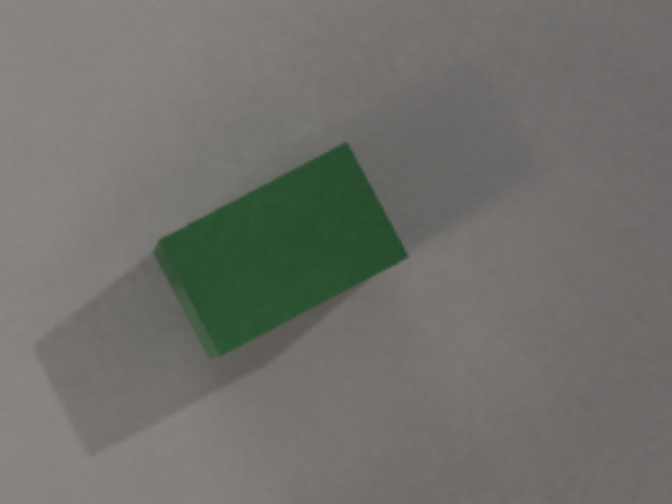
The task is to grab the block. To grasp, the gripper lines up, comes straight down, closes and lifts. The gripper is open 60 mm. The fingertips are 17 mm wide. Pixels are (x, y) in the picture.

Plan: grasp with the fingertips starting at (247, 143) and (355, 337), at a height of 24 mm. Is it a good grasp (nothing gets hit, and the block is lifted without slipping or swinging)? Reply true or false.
true
